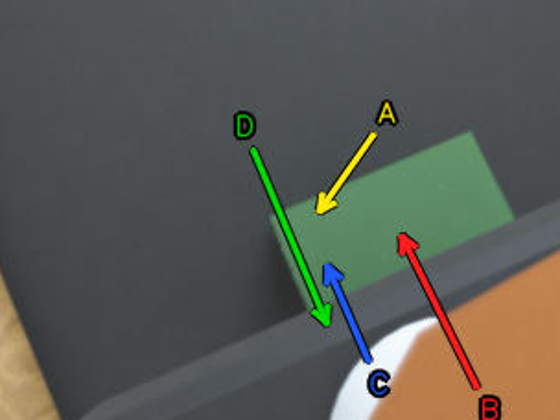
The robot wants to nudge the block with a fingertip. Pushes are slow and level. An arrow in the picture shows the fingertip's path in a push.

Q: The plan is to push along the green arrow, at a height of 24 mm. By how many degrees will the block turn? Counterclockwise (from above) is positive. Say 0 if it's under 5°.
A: 55
